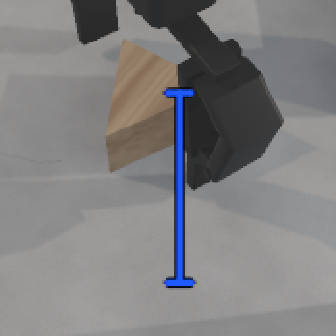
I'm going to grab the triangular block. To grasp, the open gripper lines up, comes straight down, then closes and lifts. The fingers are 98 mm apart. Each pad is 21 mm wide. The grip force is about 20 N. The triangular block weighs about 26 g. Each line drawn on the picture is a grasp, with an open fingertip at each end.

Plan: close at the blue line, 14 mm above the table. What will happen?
A finger hits the triangular block on the way in.
